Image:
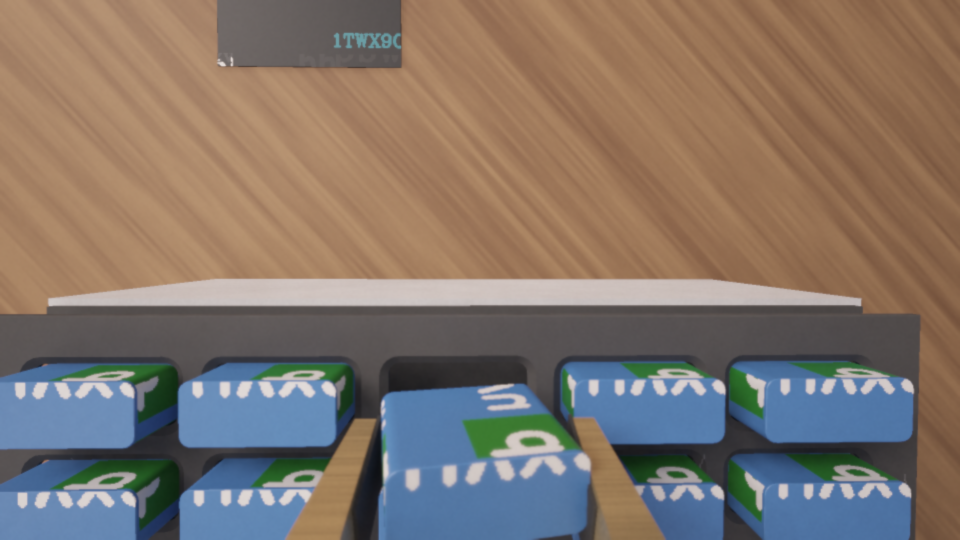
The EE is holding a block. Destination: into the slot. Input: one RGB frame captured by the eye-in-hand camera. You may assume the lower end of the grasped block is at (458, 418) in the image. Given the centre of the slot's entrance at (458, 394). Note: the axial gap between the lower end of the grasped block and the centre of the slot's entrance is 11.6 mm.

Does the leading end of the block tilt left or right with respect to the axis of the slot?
Left
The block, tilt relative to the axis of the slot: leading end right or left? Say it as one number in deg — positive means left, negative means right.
11
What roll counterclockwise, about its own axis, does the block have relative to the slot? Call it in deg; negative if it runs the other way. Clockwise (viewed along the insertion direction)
0
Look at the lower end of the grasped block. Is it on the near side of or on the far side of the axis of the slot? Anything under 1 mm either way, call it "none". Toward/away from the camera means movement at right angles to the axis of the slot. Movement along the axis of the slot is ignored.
Far side
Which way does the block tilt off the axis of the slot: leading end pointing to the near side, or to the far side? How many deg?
4 degrees to the near side
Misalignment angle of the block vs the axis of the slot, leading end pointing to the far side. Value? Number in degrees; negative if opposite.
-4
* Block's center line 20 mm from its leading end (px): (475, 461)
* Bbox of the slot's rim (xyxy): [387, 363, 528, 426]
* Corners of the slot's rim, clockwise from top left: (387, 363), (528, 363), (528, 425), (387, 426)
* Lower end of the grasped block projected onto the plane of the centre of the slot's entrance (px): (459, 403)
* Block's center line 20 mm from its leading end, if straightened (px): (455, 453)
